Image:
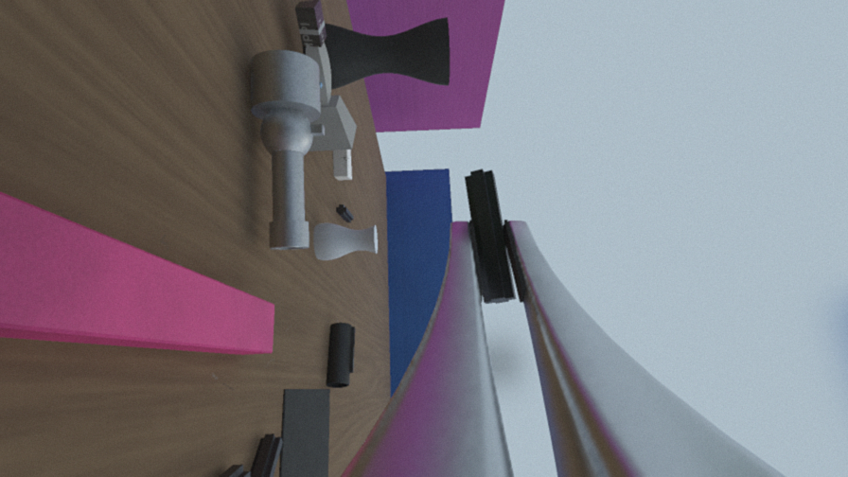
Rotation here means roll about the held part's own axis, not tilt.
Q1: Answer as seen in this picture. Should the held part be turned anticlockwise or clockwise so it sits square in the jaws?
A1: clockwise

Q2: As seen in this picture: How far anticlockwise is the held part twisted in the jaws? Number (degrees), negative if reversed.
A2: +18

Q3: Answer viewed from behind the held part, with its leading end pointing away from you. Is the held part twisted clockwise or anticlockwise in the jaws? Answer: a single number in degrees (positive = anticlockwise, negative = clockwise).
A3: +18
